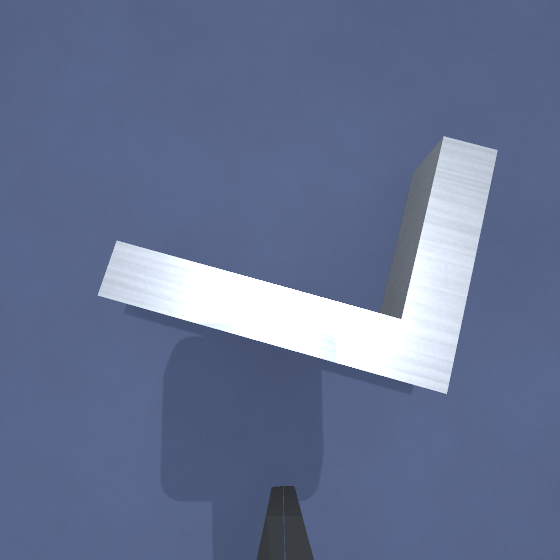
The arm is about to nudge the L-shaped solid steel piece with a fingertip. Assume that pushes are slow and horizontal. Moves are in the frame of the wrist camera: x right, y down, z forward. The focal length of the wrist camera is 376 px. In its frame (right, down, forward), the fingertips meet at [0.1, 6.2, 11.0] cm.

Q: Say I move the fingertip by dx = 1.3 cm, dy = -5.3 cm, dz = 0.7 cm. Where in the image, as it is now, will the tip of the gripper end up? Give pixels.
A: [325, 309]

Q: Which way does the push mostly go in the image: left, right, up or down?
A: up

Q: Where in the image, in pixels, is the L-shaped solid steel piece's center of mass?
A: [334, 289]

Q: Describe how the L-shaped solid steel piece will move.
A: It slides along with almost no turn.

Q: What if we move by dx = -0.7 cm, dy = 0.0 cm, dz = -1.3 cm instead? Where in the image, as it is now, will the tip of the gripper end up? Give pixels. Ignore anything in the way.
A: [256, 518]

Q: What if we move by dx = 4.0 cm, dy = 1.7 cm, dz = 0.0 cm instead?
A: [420, 550]
